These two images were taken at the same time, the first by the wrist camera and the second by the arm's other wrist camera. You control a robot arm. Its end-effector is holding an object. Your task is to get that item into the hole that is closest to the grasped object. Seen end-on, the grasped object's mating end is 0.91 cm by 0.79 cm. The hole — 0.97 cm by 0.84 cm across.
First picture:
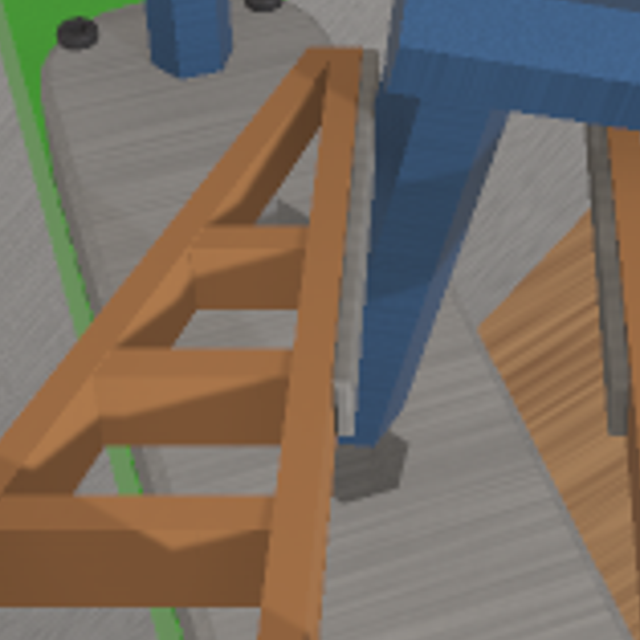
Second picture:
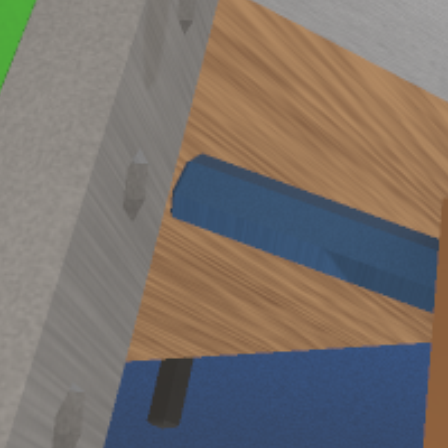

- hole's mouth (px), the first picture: [355, 458]
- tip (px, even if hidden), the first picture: [348, 405]
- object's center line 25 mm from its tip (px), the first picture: [402, 235]
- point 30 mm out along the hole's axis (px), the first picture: [347, 200]
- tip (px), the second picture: [183, 183]
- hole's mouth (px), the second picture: [136, 185]
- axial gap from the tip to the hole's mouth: 6 mm
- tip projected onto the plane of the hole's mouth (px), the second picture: [136, 180]
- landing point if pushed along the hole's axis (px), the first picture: [350, 454]
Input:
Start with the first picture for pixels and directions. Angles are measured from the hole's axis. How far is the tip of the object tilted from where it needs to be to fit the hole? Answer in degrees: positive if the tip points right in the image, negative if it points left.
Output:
-10°
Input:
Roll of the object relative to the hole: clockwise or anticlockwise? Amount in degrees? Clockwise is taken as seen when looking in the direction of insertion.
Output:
21° clockwise
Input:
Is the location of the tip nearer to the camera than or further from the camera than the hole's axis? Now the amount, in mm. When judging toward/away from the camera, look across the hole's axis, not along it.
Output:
0 mm
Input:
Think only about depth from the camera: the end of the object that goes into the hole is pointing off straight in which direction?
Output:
Away from the camera
